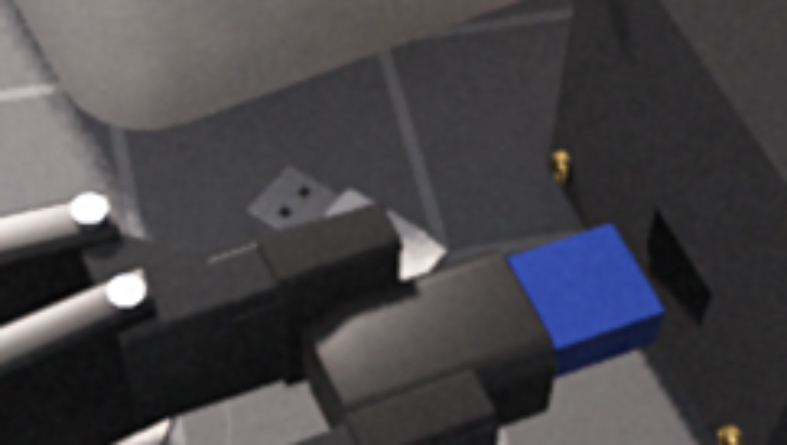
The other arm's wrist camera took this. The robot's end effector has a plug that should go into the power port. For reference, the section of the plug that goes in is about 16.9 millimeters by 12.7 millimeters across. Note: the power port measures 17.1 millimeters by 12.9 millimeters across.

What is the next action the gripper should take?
It's lined up and straight, so slide it straight in.

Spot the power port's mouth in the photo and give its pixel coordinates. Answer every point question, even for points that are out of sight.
(675, 277)

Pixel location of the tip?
(631, 292)

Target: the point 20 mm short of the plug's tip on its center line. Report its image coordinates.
(509, 334)

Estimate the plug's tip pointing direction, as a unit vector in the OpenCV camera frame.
[0.91, -0.35, 0.20]

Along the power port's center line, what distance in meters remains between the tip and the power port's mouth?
0.0074 m

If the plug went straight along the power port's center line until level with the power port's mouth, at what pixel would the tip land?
(675, 277)

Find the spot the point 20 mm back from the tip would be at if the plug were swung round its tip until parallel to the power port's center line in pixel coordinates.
(510, 336)

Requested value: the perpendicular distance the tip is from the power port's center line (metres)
0.0000
